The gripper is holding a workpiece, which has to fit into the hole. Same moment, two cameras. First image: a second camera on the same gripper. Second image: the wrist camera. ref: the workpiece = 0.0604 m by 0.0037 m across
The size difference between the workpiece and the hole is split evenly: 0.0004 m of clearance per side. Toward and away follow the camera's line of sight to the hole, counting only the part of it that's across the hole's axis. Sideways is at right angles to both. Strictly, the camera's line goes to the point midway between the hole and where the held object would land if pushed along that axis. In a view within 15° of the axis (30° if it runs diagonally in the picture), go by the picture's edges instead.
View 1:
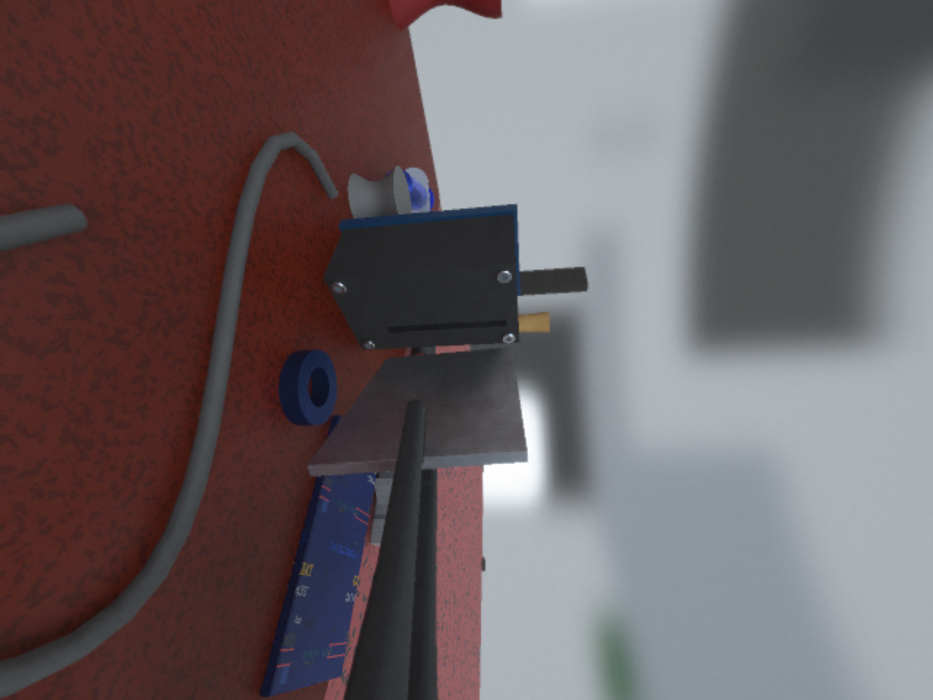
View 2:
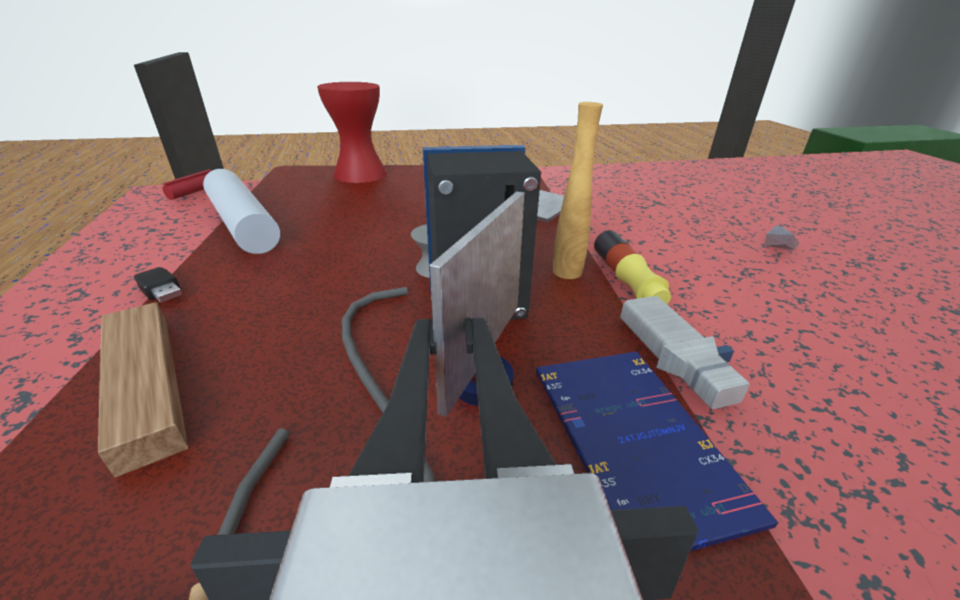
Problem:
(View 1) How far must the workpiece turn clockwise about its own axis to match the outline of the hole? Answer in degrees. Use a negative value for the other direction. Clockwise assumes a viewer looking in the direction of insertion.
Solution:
1
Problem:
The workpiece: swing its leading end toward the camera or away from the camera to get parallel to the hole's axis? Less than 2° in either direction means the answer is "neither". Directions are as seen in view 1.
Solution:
toward
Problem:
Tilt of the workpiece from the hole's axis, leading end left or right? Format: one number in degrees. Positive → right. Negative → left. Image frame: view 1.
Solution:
4
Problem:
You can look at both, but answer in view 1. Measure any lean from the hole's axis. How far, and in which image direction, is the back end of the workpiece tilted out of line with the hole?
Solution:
4° to the left
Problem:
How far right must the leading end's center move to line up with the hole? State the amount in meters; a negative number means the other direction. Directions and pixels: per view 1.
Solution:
-0.0032
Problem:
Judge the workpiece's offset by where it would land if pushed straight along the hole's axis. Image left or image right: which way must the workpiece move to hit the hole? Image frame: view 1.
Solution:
Image left
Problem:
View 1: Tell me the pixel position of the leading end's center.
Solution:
(449,355)
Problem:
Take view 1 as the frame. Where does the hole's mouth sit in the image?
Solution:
(445,326)
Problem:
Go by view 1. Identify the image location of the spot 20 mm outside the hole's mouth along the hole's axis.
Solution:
(442,358)
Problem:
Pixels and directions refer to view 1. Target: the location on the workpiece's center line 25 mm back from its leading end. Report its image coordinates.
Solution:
(442,376)
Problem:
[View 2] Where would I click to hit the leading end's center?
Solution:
(517,253)
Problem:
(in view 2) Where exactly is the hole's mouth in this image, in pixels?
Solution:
(507,243)
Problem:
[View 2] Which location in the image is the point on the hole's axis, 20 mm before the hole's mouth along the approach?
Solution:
(516,261)
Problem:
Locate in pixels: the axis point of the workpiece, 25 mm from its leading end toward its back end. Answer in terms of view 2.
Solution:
(499,274)
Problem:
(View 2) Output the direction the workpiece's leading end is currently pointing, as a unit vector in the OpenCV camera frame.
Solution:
[0.36, -0.47, 0.81]
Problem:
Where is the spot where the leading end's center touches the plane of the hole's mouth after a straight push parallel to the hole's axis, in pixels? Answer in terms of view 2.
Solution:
(508,237)
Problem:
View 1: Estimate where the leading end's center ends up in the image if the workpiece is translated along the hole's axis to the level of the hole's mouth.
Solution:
(451,327)
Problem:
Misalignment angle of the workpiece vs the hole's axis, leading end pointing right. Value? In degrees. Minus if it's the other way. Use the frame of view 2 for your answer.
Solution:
26
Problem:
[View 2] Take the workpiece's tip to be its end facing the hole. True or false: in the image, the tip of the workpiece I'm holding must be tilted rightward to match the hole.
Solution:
False
